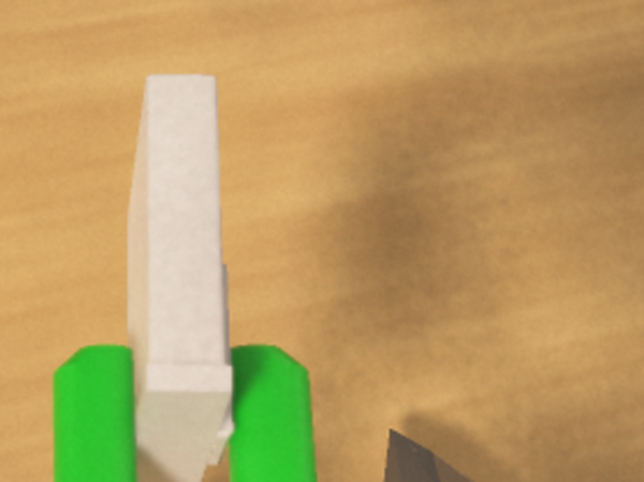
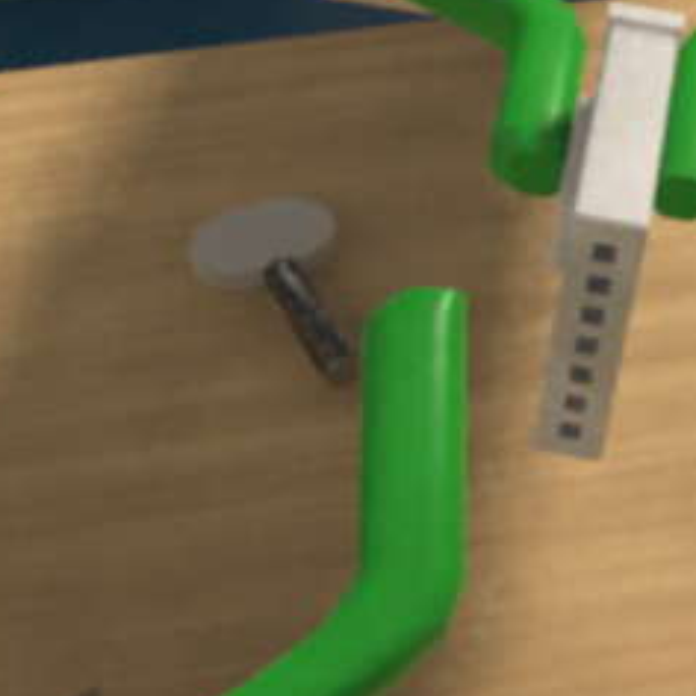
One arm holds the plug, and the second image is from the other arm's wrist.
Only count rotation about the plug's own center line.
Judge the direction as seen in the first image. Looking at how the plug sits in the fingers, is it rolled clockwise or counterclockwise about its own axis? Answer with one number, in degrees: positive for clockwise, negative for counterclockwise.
0
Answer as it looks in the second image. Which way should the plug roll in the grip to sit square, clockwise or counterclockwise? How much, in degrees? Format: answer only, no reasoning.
0 degrees
